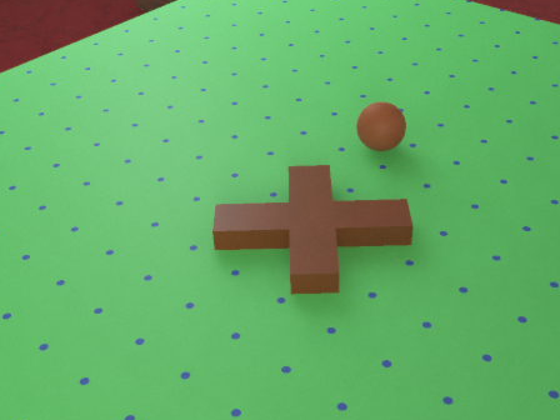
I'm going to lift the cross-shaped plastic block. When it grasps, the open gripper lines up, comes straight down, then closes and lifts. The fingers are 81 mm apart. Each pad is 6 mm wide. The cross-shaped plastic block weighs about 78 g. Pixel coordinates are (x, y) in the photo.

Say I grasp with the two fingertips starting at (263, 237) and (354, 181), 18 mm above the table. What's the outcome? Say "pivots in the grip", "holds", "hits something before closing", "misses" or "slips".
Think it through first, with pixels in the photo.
Way in: clear.
Between the pads: nothing. They close 3 mm short of it.
Answer: misses
